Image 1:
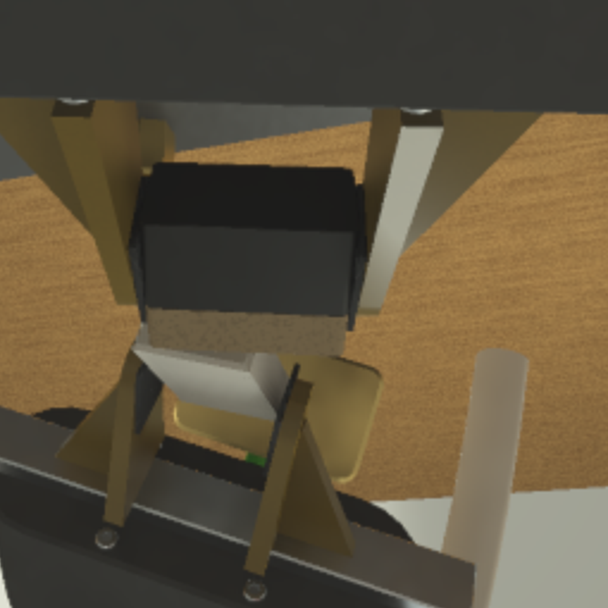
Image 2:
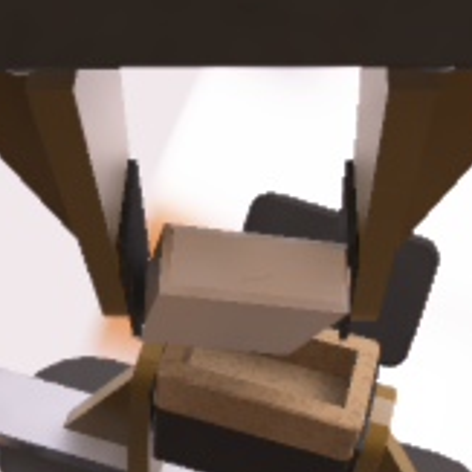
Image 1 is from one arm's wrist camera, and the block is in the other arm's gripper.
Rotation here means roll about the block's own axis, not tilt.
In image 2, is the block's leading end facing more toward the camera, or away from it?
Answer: away
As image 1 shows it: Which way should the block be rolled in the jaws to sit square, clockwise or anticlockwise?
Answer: clockwise
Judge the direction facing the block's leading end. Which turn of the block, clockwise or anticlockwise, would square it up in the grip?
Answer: clockwise
